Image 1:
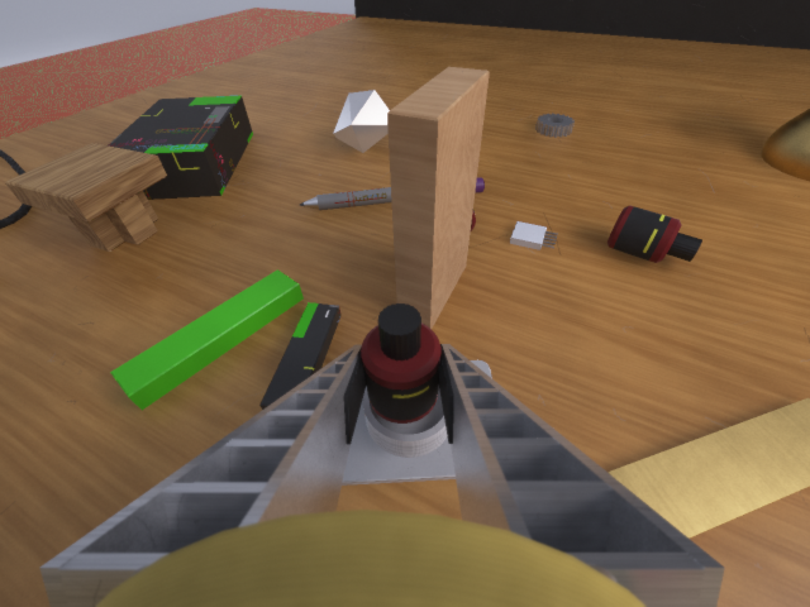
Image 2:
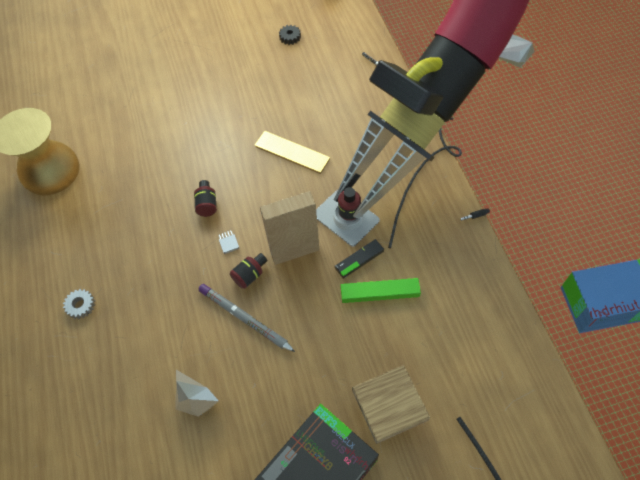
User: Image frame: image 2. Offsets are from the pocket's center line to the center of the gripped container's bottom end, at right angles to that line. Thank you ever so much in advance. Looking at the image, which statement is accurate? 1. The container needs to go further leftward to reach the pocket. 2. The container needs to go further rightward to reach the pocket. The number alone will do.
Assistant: 1

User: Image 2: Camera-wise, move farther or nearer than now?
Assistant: Farther
